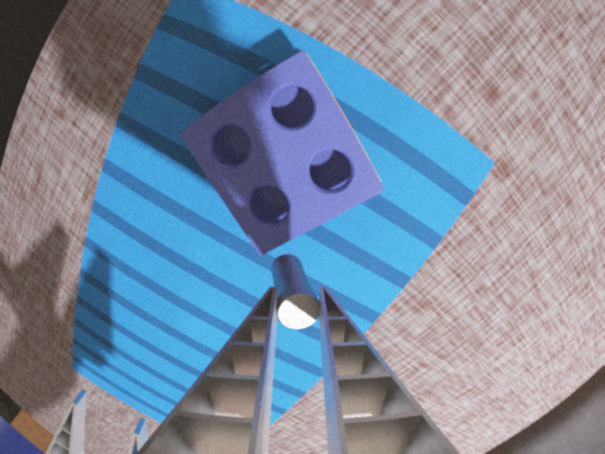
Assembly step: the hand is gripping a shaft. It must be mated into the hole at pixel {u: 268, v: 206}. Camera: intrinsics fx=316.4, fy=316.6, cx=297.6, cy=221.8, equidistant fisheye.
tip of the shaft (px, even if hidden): (286, 266)
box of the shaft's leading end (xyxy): [274, 255, 298, 276]
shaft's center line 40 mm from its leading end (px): (297, 304)
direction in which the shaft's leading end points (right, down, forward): [-0.17, -0.35, 0.92]
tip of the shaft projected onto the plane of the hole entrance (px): (286, 263)
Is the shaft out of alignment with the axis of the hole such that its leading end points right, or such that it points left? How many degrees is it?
left, 14 deg
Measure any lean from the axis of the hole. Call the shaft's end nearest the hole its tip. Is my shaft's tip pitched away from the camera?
Yes.
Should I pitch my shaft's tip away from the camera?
No.
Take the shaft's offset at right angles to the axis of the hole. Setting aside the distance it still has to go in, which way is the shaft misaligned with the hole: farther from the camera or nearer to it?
Farther
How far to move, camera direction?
31.3 mm toward the camera.
